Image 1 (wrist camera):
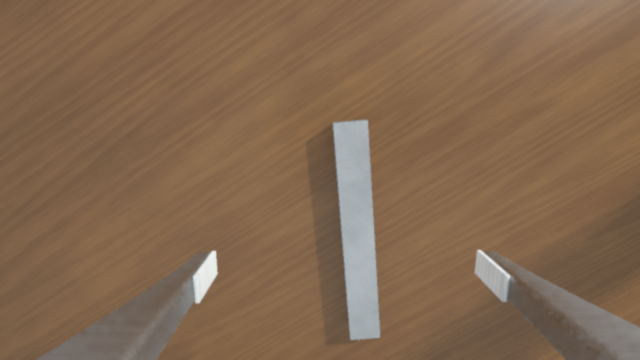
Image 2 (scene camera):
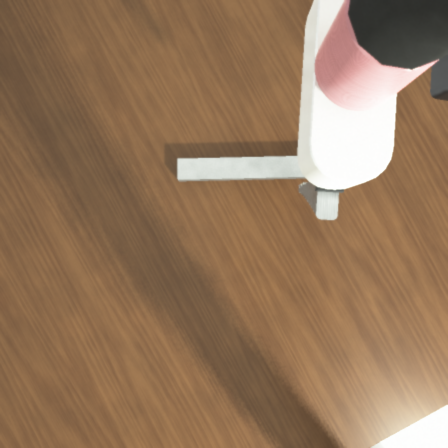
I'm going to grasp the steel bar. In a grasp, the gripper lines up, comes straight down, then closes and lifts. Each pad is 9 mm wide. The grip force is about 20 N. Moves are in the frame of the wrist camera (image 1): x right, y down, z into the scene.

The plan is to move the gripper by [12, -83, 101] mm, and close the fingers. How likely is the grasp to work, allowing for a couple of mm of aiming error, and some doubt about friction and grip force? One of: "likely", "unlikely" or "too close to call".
unlikely

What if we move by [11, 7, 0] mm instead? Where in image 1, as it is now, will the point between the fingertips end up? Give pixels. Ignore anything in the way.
[377, 280]

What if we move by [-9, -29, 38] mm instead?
[320, 182]

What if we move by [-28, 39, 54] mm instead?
[284, 310]
